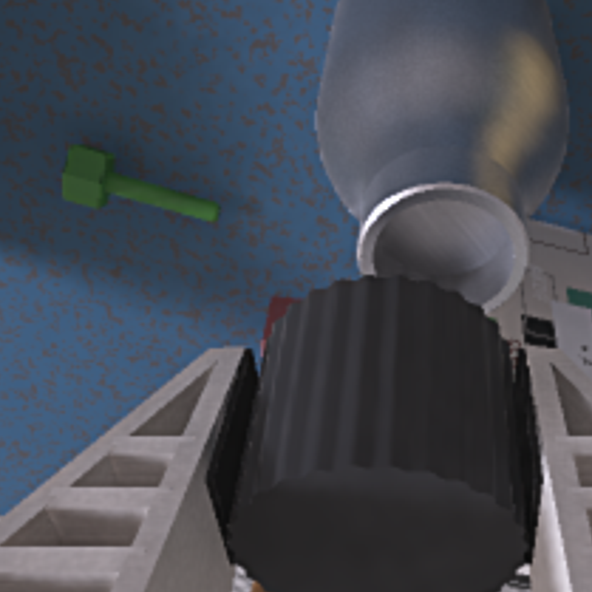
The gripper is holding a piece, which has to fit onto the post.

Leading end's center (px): [389, 371]
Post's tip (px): [443, 261]
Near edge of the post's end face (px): [447, 188]
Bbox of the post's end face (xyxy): [360, 188, 526, 322]
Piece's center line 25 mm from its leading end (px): [380, 527]
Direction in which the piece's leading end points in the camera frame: [0.00, -0.77, 0.64]
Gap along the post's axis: 24 mm
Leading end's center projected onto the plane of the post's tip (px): [395, 258]
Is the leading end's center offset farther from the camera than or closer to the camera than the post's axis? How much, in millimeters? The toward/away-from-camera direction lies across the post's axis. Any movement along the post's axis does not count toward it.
0 mm
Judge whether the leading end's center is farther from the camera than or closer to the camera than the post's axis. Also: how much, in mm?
0 mm
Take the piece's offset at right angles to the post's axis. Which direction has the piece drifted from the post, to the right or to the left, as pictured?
It has drifted to the left.
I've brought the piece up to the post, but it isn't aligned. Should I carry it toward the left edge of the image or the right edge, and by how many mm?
The right edge, 8 mm
